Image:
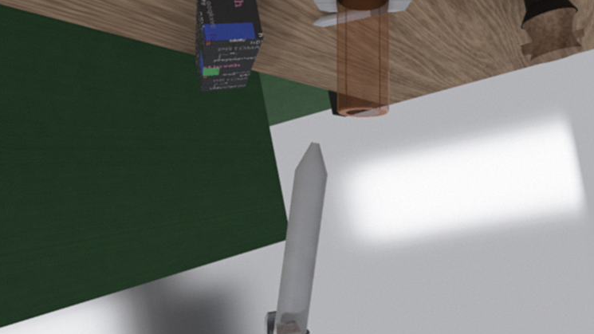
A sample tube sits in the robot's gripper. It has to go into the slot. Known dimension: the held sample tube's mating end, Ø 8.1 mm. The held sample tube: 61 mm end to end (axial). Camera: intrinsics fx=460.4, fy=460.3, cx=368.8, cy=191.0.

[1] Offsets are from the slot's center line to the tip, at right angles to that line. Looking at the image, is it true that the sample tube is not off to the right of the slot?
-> Yes
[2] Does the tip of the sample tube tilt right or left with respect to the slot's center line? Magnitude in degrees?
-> Right, 8°
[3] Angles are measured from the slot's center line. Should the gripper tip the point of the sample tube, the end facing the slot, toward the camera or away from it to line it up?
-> Away from it
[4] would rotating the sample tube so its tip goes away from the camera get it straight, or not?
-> yes
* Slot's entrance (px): (363, 112)
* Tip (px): (315, 142)
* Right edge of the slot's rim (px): (380, 112)
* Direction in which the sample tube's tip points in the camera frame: [0.14, -0.99, -0.04]
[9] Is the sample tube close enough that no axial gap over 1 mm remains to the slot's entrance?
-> No
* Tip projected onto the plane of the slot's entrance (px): (315, 112)
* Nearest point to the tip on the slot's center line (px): (363, 143)
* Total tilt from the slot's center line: 9°
